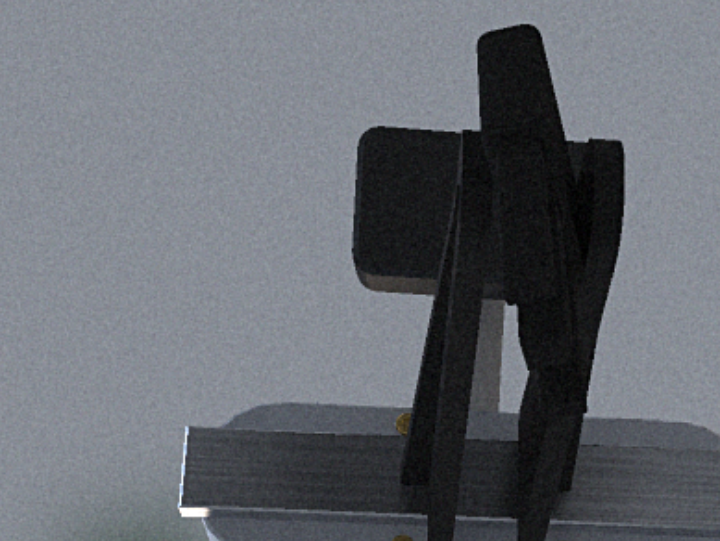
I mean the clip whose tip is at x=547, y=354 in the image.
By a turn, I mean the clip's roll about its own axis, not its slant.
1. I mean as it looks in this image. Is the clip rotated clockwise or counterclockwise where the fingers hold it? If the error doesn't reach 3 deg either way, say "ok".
Counterclockwise
